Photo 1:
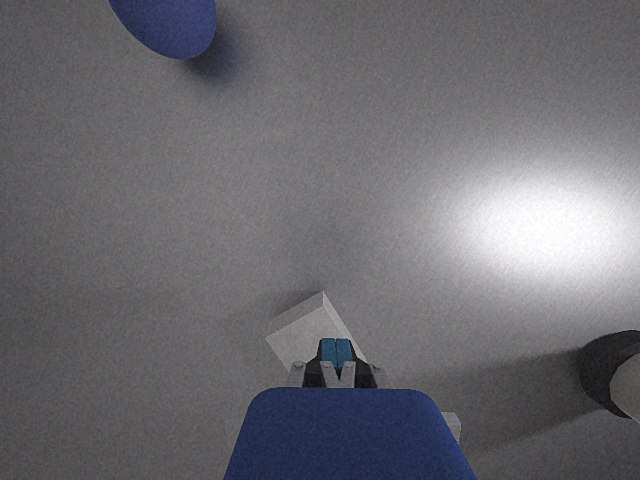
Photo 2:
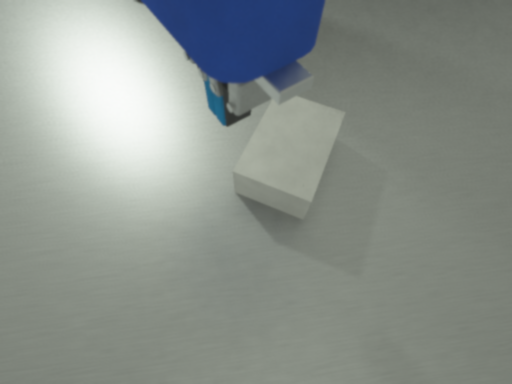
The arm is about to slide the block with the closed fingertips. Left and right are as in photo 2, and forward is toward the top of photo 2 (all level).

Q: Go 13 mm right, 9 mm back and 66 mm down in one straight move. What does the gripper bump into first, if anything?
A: The block
